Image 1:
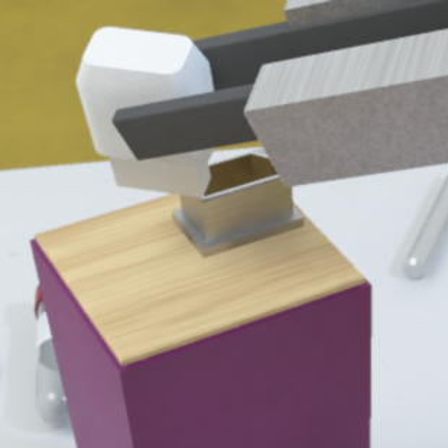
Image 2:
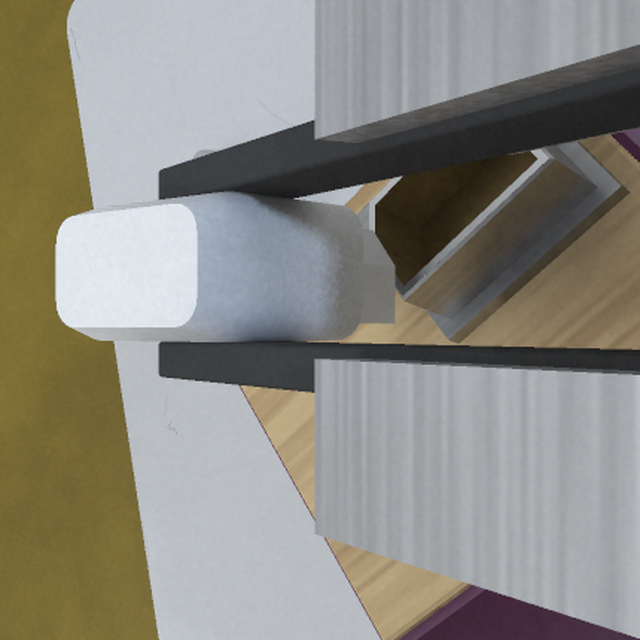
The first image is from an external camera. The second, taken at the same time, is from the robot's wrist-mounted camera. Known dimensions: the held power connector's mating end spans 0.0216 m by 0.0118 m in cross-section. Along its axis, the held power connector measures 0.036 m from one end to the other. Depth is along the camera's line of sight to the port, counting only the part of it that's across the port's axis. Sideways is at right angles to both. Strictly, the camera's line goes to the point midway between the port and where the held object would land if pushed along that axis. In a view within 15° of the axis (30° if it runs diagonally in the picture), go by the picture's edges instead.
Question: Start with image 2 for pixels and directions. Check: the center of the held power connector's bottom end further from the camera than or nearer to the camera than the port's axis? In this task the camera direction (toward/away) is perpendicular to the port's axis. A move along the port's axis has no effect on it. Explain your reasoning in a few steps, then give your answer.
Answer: Image 2: tip at (324, 278), port at (442, 193)
Image 1: tip at (167, 175), port at (234, 172)
Let g be the gap along the axis, d the offset away from image 2's camera, and s the offset downward in image 2
s ≈ 16.0 mm
In image 2 it looks 7.1 mm out along the axis: 0.58 g + 0.81 d - 0.08 s = 7.1
In image 1 it looks 0.1 mm out along the axis: 0.85 g + 0.36 d - 0.39 s = 0.1
Solving: g = 4.4 mm, d = 7.2 mm
=> Further
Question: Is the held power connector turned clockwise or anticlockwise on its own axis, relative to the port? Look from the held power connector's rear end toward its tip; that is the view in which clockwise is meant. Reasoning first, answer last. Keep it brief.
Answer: Across its tip, its midline runs from (324, 234) to (324, 323)
Matched to the port, that would run from (300, 247) to (350, 311)
So it's rolled about 43° clockwise
=> Clockwise
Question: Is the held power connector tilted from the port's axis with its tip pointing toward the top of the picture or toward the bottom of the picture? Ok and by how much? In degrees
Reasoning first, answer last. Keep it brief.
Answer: Tip at (324, 278)
30 mm back along its center line: (163, 270)
If it were straight, that would be at (167, 218)
The difference has a component of 48.1 px toward the bottom of the picture
At about 8.86 px/mm, that's 48.1 / 8.86 = 5.4 mm
Its rear end leans asin(5.4 / 30) = 10° that way, so its tip points toward the top of the picture
=> 10 degrees up
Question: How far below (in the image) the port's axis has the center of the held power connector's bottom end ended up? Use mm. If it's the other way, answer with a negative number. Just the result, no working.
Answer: 16.0
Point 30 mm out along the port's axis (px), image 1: (225, 60)
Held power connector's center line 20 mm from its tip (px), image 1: (151, 110)
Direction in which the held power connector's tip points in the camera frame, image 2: [0.75, 0.00, 0.67]
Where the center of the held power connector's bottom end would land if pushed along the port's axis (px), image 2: (344, 286)
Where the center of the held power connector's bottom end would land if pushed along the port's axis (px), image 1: (168, 191)
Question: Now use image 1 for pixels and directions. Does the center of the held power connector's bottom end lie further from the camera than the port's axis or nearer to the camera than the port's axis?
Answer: Nearer
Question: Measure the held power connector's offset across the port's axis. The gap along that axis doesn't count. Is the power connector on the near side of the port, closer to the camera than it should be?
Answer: Yes
